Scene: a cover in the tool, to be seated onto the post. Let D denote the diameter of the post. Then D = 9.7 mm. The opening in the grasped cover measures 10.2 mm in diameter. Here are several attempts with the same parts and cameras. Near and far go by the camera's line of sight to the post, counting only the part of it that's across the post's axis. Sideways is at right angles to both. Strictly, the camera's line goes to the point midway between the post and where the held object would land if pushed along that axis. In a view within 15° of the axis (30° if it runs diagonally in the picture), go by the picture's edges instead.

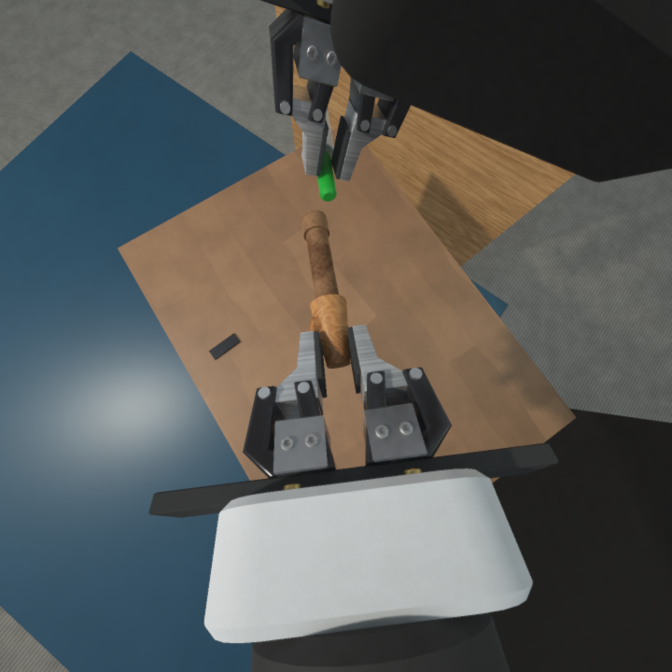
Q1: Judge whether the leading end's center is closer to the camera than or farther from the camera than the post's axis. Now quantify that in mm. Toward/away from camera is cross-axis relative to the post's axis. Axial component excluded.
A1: 3.6 mm farther
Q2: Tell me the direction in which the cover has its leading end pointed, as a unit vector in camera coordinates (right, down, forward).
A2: [-0.16, -0.93, 0.33]

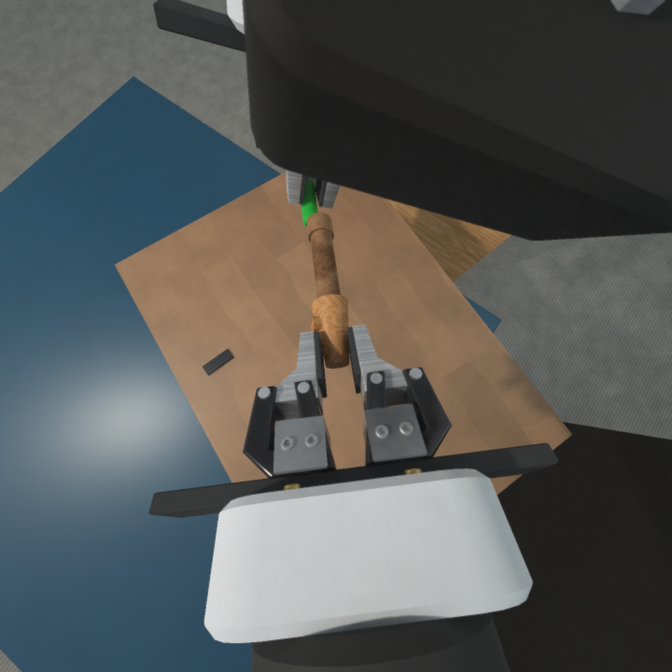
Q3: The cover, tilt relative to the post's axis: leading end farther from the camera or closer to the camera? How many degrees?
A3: 0 degrees
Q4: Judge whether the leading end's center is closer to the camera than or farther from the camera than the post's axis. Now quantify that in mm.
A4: 1.3 mm closer
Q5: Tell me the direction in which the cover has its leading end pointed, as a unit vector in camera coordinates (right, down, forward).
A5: [-0.12, -0.92, 0.36]

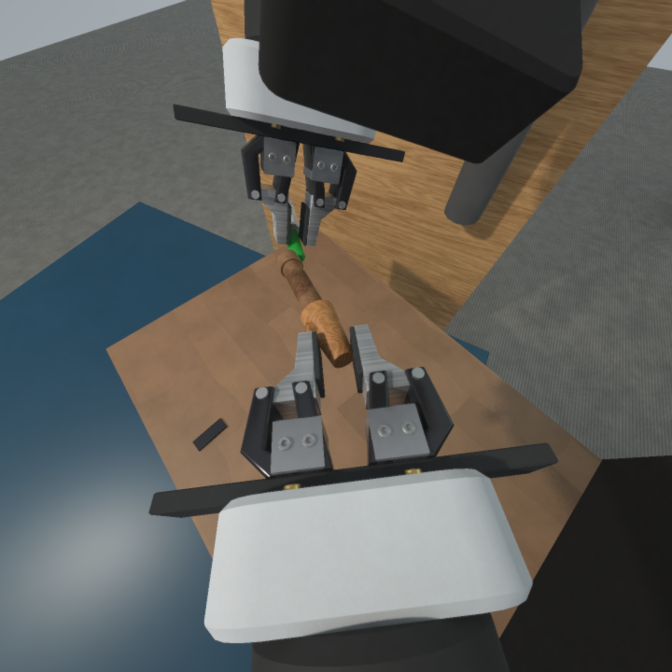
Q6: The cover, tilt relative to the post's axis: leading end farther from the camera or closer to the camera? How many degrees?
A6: 0 degrees
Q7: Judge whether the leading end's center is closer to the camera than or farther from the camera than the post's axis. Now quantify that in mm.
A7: 3.9 mm closer
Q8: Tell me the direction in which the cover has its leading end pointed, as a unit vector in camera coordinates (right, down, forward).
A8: [-0.41, -0.69, 0.60]

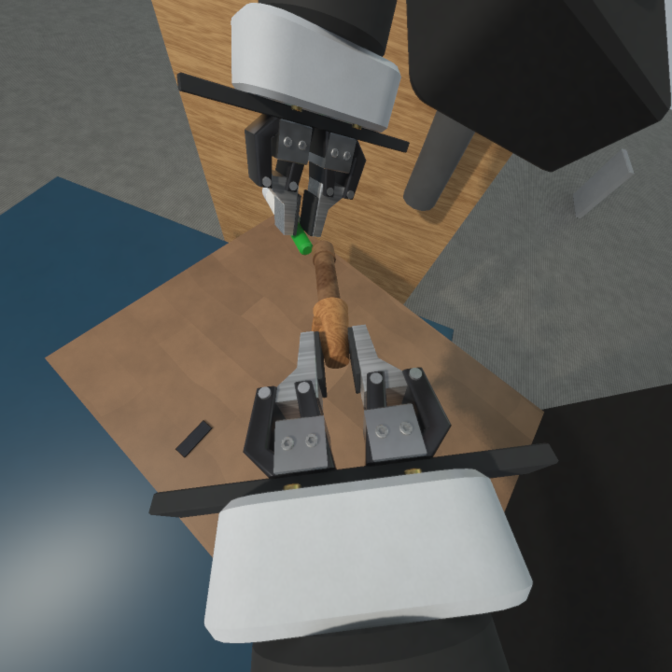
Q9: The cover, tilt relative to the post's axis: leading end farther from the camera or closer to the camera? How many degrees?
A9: 11 degrees farther
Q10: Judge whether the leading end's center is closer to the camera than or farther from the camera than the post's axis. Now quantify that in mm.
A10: 4.6 mm farther
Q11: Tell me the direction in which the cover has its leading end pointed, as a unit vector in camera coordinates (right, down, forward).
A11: [-0.10, -0.78, 0.62]

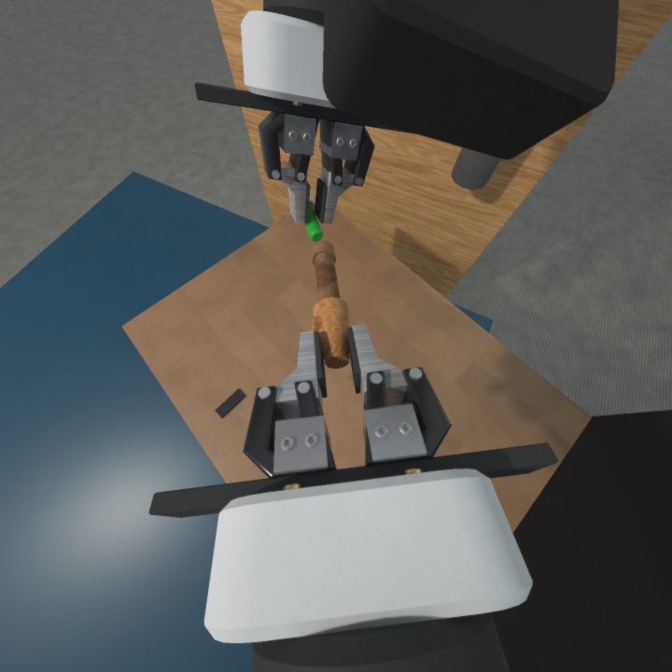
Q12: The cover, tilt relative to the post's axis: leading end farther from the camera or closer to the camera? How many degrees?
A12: 8 degrees farther
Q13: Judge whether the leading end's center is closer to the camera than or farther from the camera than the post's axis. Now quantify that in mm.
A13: 1.3 mm closer
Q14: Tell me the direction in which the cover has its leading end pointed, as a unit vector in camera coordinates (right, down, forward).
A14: [-0.10, -0.78, 0.62]

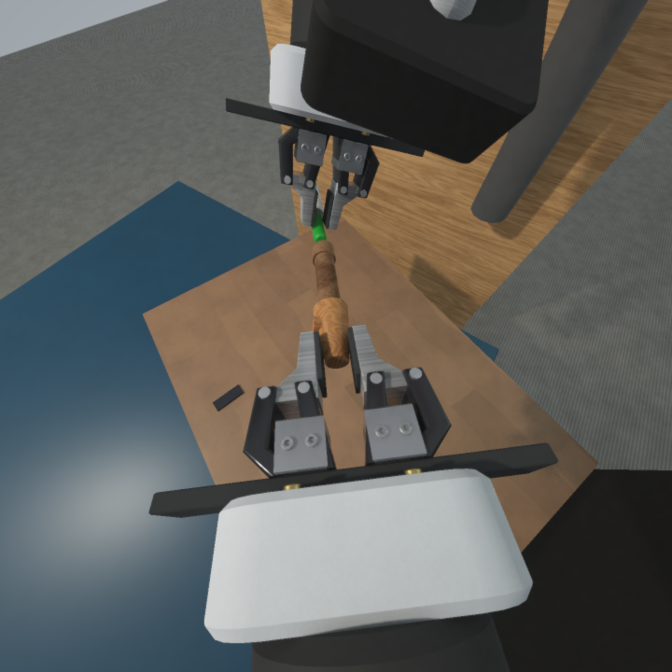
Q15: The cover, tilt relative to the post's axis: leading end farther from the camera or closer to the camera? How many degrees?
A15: 1 degree farther
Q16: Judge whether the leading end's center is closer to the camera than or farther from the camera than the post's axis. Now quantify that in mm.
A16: 10.8 mm closer
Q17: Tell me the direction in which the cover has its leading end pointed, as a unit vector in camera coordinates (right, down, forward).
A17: [-0.10, -0.78, 0.62]
